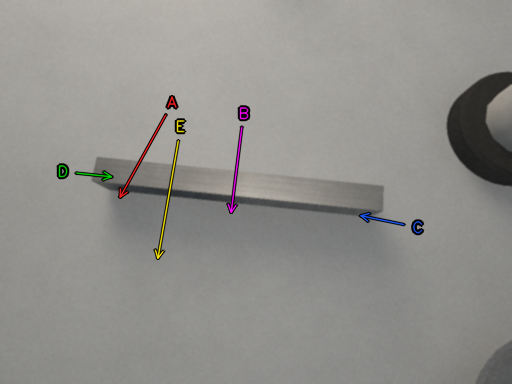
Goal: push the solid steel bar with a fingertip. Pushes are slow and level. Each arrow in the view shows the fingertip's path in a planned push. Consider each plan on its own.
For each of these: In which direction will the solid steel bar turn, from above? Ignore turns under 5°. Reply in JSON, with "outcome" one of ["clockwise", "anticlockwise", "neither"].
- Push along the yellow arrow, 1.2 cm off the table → {"outcome": "anticlockwise"}
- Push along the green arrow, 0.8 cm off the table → {"outcome": "neither"}
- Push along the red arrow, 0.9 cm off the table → {"outcome": "anticlockwise"}
